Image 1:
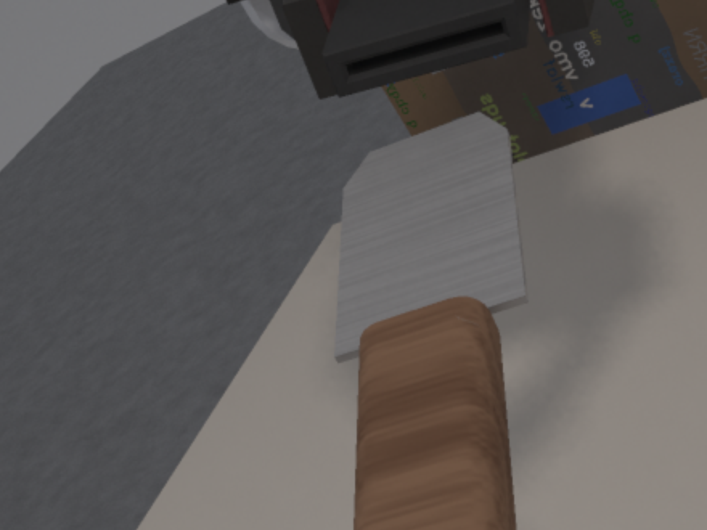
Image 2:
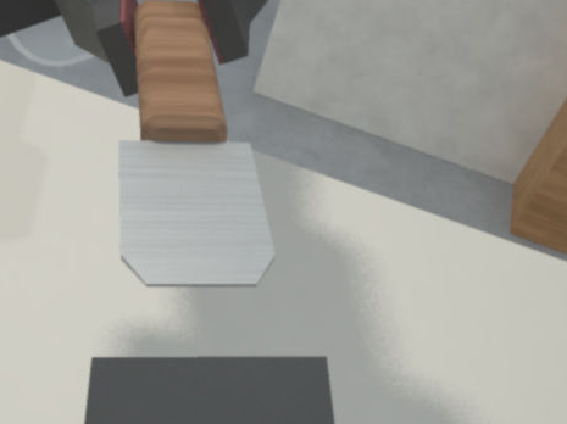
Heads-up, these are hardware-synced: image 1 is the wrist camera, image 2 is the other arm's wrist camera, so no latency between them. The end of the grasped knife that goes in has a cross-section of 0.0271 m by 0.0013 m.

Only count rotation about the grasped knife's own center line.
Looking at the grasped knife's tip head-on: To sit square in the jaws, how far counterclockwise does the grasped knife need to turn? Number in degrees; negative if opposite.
22.2
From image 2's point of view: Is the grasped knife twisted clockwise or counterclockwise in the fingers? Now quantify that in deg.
22.2° clockwise
